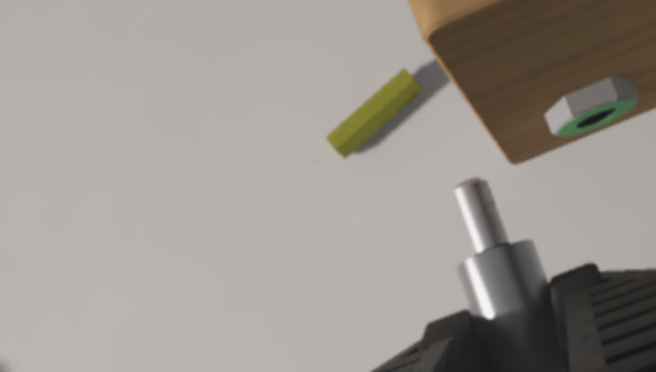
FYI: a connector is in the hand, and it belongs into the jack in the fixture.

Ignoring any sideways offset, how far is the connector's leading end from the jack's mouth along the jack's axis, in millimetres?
1.7 mm

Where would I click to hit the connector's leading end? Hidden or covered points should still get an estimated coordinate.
(467, 182)

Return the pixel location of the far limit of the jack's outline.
(596, 123)

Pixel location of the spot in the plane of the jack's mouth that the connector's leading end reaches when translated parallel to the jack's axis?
(463, 171)

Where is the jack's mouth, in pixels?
(596, 118)

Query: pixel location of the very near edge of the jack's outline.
(596, 113)

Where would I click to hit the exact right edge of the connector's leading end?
(479, 177)
